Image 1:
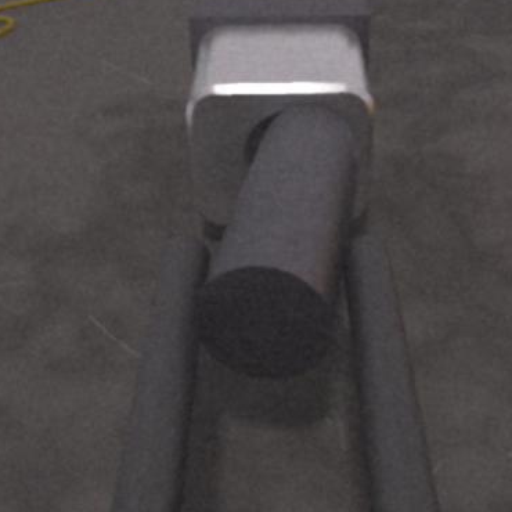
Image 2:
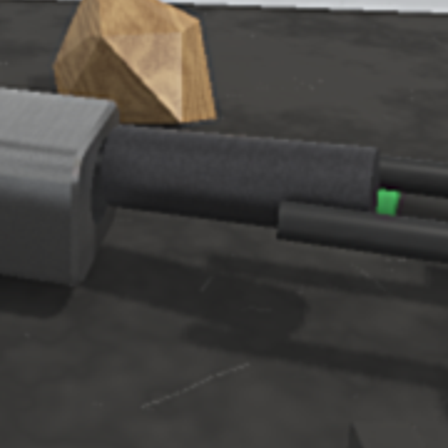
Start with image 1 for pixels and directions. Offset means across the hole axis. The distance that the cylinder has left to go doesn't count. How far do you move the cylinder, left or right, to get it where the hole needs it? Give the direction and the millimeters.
4 mm left

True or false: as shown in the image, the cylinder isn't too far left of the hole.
True

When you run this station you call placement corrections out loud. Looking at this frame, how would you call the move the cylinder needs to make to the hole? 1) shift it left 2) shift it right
1

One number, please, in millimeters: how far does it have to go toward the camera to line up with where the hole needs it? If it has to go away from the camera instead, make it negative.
-3 mm

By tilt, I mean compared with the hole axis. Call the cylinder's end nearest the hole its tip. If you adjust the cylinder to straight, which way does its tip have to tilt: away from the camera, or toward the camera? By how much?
Toward the camera, 6 degrees

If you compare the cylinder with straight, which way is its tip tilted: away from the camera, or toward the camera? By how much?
Away from the camera, 6 degrees

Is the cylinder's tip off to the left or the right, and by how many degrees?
The right, 8°

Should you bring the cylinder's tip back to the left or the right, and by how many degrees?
The left, 8°
